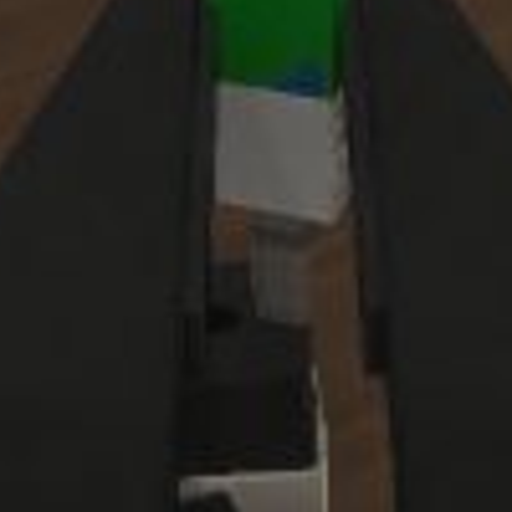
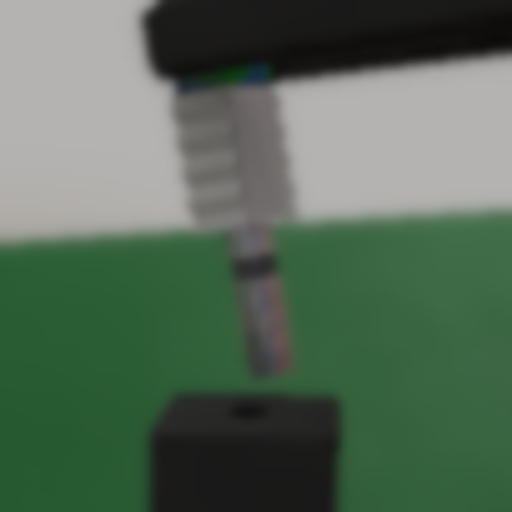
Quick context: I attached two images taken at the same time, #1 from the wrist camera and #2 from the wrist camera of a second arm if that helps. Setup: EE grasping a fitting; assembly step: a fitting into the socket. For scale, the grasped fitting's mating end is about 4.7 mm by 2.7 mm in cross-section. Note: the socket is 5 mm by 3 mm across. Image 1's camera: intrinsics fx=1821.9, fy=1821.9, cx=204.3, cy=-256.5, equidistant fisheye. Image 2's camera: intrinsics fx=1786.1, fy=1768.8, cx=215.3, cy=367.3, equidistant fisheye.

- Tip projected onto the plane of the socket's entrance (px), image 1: (285, 326)
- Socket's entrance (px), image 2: (248, 412)
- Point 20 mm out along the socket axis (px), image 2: (248, 146)
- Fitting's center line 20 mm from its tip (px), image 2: (230, 124)
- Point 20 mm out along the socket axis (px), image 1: (176, 147)

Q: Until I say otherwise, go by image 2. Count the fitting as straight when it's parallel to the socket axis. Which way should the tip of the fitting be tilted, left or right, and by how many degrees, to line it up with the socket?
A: Left, 10 degrees

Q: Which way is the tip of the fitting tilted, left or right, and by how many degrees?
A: Right, 10 degrees
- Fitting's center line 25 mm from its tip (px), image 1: (279, 50)

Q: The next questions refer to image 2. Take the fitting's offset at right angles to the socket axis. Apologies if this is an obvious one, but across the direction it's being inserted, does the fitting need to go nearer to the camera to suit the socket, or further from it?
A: nearer

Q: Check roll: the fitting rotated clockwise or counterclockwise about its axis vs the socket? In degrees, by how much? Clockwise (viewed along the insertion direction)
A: Clockwise, 21°
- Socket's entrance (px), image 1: (209, 319)

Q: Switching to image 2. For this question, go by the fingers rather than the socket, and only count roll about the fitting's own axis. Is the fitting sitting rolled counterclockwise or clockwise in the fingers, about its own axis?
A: Clockwise
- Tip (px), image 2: (272, 375)

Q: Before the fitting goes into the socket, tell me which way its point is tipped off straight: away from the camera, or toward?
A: Toward
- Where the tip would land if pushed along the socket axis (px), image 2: (272, 396)
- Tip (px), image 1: (283, 313)
